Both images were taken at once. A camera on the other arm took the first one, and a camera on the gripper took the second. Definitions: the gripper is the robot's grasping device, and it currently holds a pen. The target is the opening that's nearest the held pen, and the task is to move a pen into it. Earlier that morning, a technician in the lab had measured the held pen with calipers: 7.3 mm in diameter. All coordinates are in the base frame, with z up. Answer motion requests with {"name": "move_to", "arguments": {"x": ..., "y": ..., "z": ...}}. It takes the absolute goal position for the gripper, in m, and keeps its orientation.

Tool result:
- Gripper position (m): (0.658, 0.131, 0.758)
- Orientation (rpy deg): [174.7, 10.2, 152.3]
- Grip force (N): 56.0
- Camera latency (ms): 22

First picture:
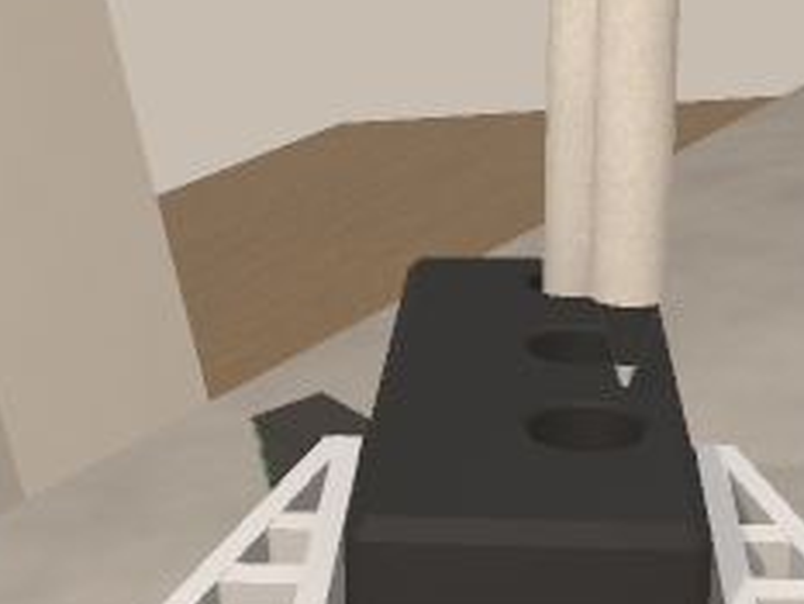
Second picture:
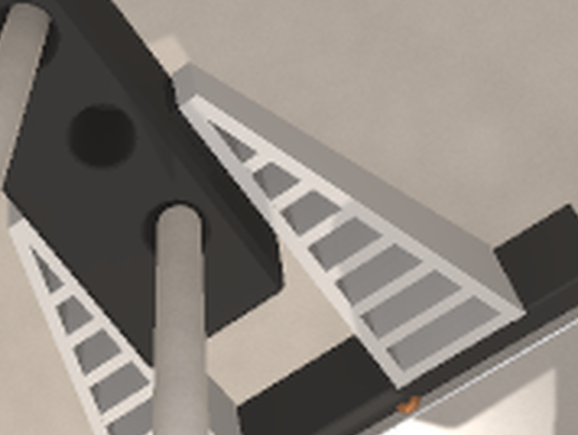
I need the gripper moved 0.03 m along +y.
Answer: {"name": "move_to", "arguments": {"x": 0.658, "y": 0.161, "z": 0.758}}
